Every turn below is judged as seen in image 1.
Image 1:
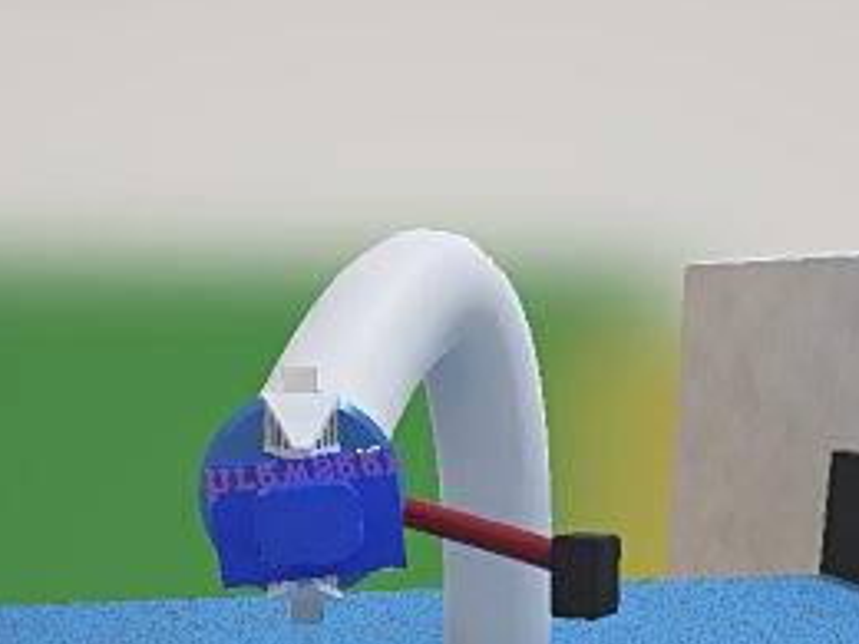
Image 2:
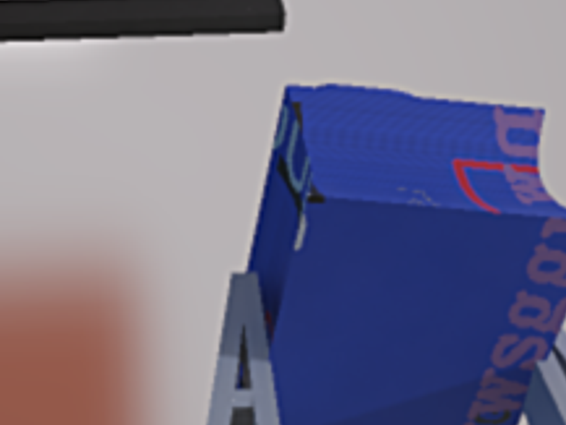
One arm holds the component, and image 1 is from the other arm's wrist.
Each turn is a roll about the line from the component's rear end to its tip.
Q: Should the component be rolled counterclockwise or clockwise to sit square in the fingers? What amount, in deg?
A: clockwise, 6°
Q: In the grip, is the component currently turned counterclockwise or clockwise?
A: counterclockwise
